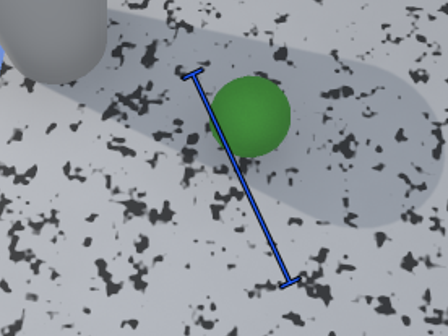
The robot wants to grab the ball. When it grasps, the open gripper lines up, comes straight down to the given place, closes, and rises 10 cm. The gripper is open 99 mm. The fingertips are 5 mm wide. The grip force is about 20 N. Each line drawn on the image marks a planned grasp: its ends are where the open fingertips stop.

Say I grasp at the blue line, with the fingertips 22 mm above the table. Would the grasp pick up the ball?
No.
